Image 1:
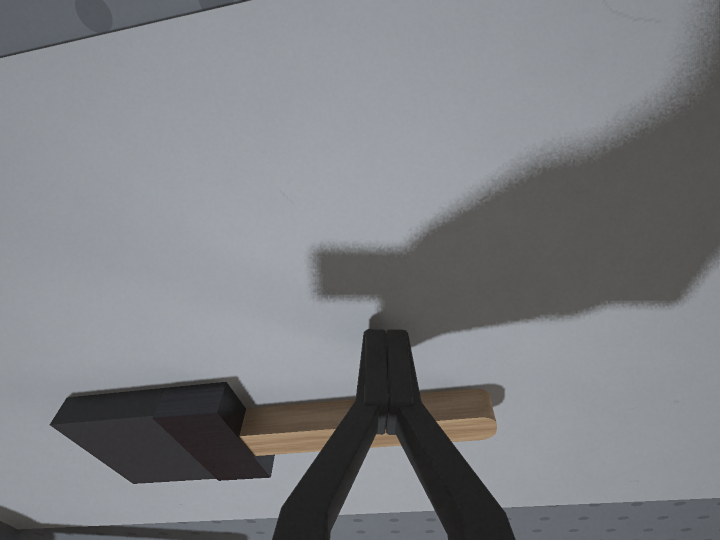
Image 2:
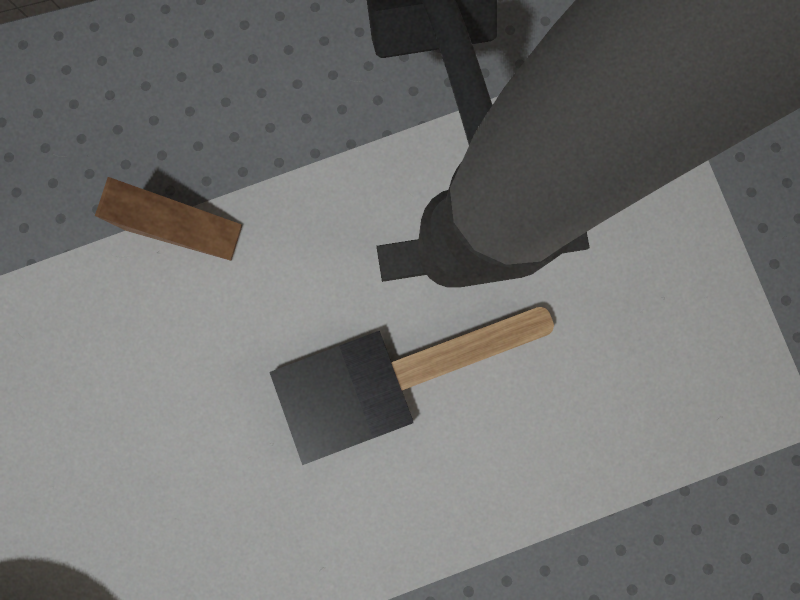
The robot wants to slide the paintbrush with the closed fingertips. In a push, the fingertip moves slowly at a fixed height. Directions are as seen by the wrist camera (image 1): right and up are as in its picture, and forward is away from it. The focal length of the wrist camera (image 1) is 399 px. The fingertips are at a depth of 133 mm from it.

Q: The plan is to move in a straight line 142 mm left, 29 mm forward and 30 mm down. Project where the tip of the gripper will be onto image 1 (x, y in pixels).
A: (32, 405)

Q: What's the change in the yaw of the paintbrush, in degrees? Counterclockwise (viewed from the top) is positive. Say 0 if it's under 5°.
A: 0
